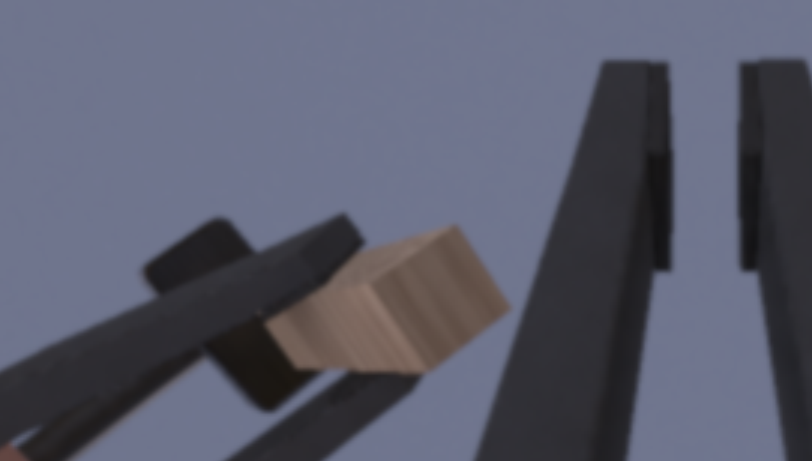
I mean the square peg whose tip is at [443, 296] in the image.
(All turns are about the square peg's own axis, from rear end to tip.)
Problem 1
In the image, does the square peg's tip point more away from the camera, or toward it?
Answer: Toward
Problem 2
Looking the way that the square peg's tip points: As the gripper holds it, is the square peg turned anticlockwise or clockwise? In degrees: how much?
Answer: Anticlockwise, 4°
